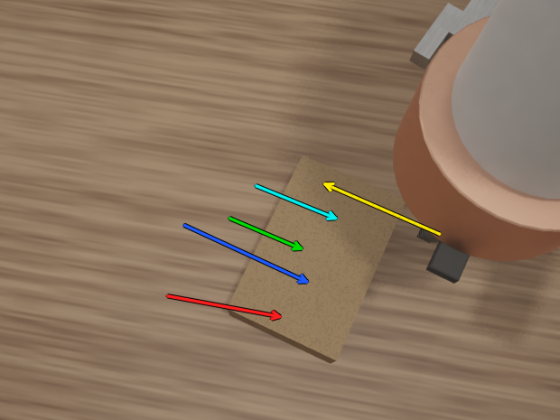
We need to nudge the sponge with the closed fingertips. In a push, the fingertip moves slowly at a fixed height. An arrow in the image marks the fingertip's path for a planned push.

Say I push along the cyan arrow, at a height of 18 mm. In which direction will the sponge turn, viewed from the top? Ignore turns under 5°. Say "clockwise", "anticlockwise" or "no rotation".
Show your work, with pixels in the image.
The push goes from (256, 185) to (335, 218).
In the image, it goes mostly right.
The center of mass is at (316, 258).
The push's line passes above the center of mass.
Pushing right, above the center of mass, turns it clockwise.
Answer: clockwise
